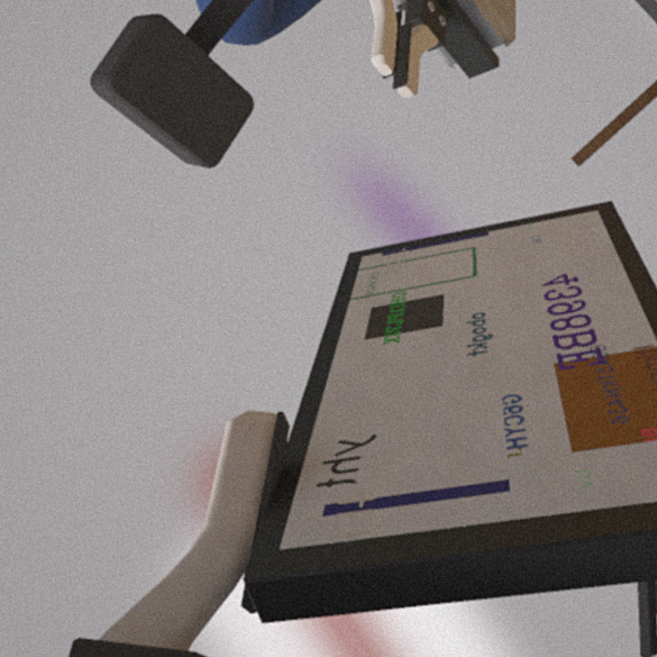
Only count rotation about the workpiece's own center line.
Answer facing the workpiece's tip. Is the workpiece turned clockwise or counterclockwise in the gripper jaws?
Clockwise
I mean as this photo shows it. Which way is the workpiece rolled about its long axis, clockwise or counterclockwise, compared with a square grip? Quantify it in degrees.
Counterclockwise, 15 deg
